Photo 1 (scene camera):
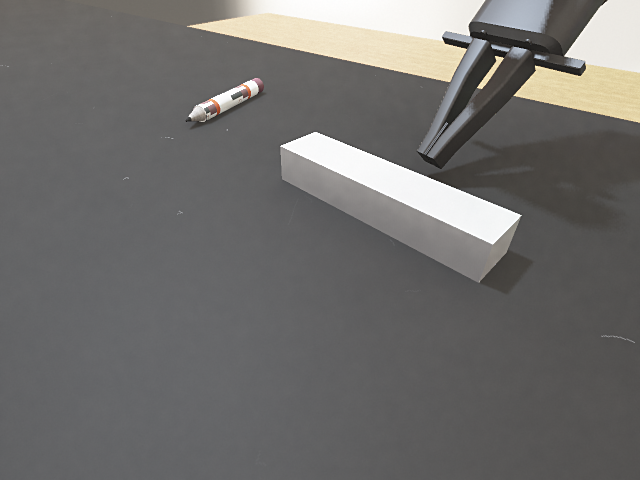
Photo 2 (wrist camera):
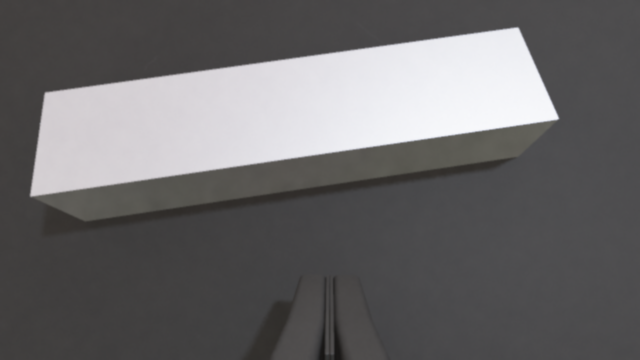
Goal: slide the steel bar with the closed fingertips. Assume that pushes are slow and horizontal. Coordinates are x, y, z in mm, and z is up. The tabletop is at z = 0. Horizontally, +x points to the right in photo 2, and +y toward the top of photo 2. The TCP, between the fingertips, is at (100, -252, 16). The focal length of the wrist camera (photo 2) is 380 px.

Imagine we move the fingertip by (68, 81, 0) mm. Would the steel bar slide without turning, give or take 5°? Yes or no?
No

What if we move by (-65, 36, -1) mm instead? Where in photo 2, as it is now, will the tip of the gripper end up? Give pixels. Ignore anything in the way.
(125, 185)

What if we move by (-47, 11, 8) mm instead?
(159, 257)

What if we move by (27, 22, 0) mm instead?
(417, 224)

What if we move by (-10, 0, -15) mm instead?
(296, 305)
